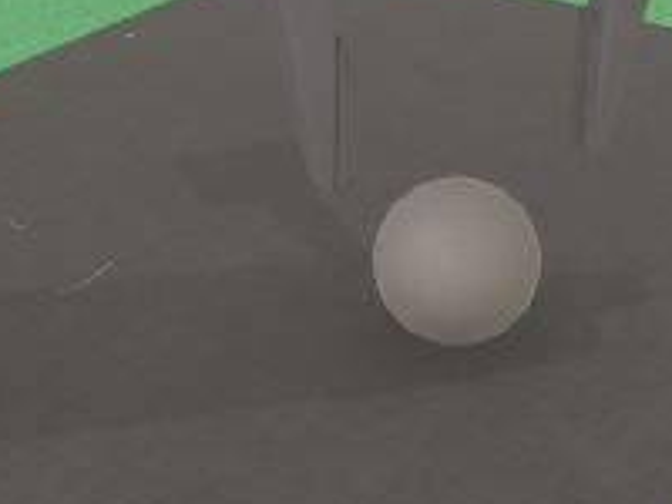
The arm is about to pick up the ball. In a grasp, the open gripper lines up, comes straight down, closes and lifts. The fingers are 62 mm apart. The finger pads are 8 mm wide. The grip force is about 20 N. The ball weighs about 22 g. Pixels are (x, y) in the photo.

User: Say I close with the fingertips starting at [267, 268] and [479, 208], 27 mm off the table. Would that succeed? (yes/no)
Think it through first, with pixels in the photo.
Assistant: Way in: a finger hits the ball at [490, 192].
Answer: no
